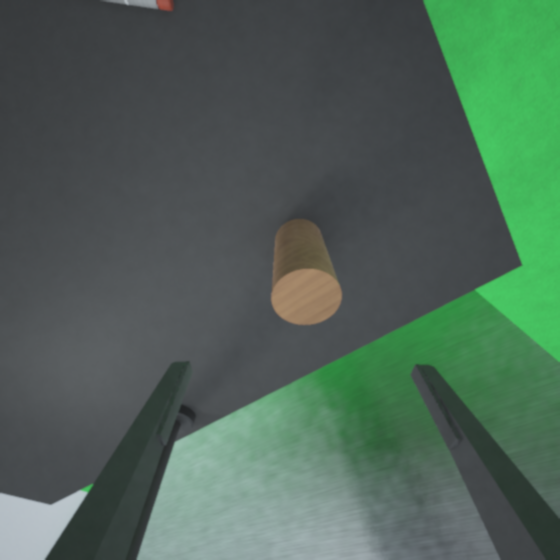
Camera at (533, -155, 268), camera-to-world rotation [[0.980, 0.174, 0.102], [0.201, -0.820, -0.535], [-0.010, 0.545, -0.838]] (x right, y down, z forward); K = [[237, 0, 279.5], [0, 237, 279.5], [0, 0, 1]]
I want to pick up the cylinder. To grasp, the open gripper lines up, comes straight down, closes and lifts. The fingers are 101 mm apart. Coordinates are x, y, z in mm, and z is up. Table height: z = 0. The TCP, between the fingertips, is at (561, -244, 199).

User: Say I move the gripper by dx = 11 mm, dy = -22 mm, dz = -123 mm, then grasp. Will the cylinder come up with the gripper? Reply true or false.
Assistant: true

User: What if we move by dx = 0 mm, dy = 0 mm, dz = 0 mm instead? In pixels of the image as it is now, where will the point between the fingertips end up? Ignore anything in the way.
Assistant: (301, 367)

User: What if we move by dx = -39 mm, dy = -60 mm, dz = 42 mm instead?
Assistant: (184, 525)

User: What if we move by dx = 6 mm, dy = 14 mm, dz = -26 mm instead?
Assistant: (316, 309)

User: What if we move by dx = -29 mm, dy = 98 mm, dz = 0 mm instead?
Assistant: (283, 77)

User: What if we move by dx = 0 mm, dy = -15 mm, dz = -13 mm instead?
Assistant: (293, 363)

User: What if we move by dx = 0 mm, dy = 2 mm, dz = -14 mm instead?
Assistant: (300, 342)

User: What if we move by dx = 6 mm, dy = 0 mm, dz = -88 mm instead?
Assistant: (301, 271)

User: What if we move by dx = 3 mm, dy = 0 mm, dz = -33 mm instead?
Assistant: (302, 319)
